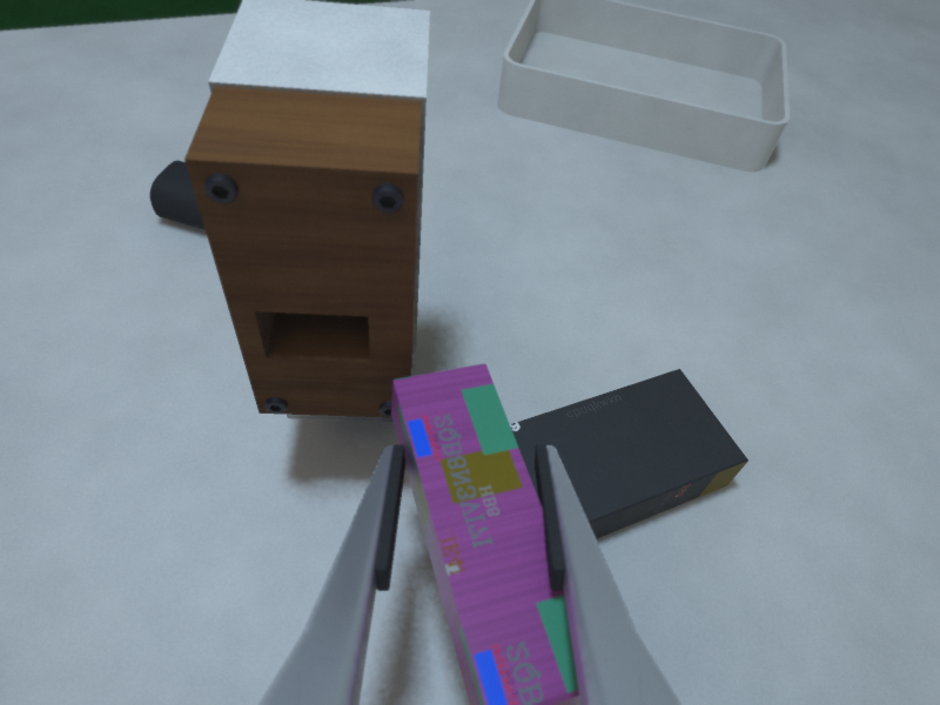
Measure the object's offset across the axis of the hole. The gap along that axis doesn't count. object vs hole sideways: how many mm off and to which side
30 mm, right
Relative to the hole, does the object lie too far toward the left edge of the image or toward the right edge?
It lies too far toward the right edge.
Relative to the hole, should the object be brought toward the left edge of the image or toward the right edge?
It should be brought toward the left edge.
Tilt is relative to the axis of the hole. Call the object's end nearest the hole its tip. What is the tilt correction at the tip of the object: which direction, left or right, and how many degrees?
Right, 16°
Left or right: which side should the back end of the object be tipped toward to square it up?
Left
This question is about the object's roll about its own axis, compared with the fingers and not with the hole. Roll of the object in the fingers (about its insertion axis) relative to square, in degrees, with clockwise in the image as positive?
7°
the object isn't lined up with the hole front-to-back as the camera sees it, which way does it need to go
forward, toward the camera
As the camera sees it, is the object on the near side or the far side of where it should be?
the far side
